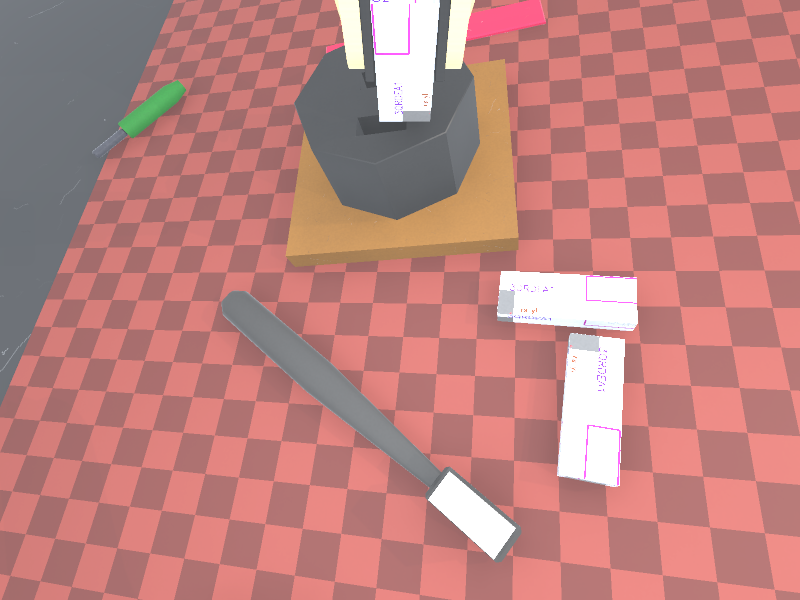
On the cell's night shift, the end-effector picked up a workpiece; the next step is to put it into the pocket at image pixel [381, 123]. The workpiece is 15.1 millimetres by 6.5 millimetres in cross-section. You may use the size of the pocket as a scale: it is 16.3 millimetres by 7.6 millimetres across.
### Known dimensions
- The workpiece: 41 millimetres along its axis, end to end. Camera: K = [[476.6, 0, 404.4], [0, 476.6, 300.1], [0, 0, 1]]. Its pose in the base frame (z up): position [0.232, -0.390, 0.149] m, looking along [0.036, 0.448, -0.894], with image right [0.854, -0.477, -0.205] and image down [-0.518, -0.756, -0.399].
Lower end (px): (404, 112)
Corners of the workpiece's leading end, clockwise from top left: (379, 103), (429, 103), (430, 121), (379, 121)
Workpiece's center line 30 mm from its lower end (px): (404, 31)
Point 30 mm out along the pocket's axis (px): (352, 38)
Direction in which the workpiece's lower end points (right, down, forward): [0.00, 0.27, 0.96]
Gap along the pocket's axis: 3.7 mm
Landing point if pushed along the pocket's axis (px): (407, 121)

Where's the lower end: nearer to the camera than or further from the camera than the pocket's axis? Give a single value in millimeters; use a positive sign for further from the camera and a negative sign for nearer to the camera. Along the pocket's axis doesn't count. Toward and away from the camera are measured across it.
-2.7

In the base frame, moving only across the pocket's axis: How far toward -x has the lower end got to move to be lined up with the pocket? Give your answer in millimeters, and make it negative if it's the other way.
+6.8

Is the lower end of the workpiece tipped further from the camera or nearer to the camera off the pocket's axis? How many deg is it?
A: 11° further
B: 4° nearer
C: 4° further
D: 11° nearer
A

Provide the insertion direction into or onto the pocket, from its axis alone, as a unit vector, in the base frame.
[0.00, 0.00, -1.00]

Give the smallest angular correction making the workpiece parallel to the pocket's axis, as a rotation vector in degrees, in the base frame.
[-13, -6, 0]

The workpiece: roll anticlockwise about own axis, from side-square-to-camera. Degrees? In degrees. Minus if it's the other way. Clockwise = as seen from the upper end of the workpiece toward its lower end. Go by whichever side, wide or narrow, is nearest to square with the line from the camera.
0

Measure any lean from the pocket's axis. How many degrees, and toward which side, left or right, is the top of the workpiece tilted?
9 degrees, right

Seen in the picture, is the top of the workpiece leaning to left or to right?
right
